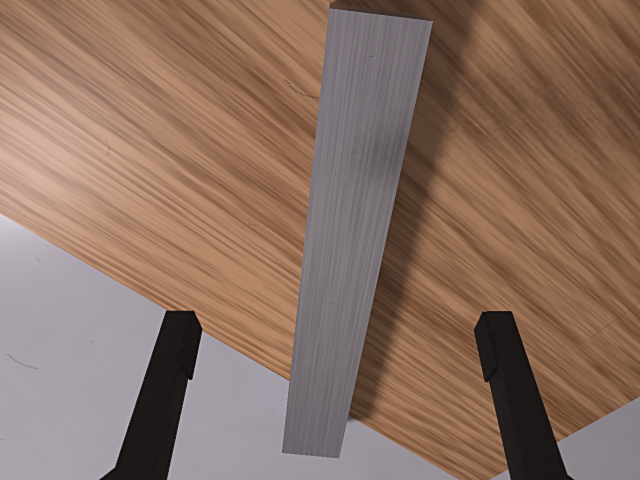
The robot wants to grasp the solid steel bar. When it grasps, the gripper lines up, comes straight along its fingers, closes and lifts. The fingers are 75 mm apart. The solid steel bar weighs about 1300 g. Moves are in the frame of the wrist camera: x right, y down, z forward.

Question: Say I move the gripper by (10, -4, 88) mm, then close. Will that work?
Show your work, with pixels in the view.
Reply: Open fingertips: (269, 278) and (431, 278)
Their height above the table: 9 mm
Way in: clear.
The fingers overlap it by 17 mm from their tips.
Width at the pads: 33 mm
Once gripped, the pads press on it about 5° from head-on.
Weight: about 1300 g
Center of mass: (335, 283)
The pads can hold that.
Answer: Yes.

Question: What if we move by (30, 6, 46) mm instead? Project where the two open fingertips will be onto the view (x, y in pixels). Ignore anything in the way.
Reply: (311, 313) and (514, 314)

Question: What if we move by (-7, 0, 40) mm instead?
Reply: (210, 300) and (419, 300)

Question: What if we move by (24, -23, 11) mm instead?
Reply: (289, 235) and (547, 234)

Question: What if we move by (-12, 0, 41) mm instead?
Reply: (195, 299) and (403, 300)

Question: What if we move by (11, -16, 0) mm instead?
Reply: (240, 260) and (519, 260)
